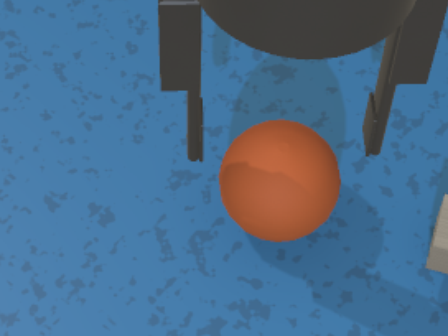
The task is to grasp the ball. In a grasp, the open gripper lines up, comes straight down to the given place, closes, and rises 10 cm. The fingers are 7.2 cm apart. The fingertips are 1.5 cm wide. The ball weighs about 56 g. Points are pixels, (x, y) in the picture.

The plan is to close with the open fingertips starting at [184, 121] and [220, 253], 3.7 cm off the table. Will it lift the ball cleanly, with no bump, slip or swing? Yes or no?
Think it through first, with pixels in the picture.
Way in: clear.
Between the pads: nothing. They close 0.3 cm to the side of it.
Answer: No
